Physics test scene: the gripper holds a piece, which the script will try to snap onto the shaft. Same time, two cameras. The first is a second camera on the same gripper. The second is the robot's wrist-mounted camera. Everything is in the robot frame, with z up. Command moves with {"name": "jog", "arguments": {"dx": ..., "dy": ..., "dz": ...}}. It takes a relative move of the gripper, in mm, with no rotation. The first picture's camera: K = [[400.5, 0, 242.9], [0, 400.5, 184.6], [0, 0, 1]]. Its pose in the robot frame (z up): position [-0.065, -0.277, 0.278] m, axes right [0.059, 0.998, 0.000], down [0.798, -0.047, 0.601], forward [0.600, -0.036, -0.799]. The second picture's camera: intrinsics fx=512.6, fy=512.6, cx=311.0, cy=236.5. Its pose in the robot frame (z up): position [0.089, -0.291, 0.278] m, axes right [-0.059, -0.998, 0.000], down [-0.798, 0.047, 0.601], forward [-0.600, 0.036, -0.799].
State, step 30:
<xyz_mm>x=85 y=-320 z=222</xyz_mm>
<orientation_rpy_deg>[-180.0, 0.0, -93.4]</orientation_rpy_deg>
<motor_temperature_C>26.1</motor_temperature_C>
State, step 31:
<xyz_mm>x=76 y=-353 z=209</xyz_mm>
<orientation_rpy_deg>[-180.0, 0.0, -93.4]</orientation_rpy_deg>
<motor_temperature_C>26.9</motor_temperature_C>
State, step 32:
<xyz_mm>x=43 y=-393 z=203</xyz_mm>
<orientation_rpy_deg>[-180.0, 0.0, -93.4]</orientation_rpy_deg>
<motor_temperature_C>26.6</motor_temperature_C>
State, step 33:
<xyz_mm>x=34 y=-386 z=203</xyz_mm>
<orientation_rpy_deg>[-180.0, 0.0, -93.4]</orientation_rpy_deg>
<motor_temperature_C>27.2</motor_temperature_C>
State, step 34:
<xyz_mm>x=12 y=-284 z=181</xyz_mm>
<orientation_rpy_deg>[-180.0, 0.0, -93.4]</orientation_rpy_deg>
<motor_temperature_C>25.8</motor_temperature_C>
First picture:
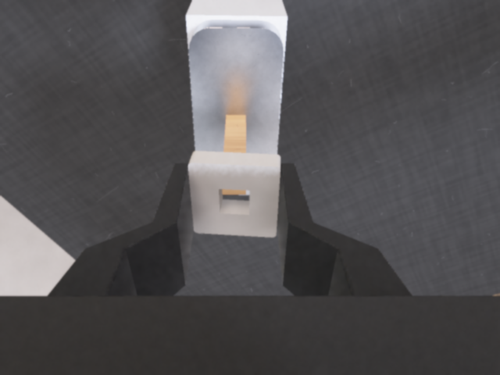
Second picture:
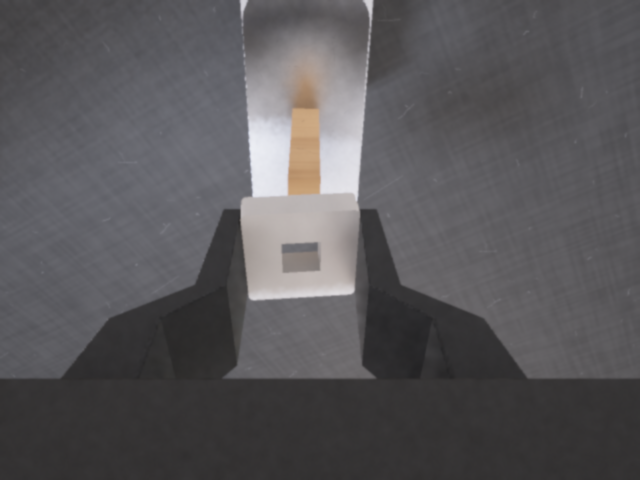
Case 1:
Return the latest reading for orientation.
[-180.0, 0.0, -93.4]

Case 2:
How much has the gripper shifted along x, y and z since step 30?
x=-73 y=36 z=-41

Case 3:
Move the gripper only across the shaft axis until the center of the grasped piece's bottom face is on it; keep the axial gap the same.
{"name": "jog", "arguments": {"dx": 6, "dy": -1, "dz": 0}}

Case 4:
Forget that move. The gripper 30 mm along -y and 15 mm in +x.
{"name": "jog", "arguments": {"dx": 15, "dy": -30, "dz": 0}}
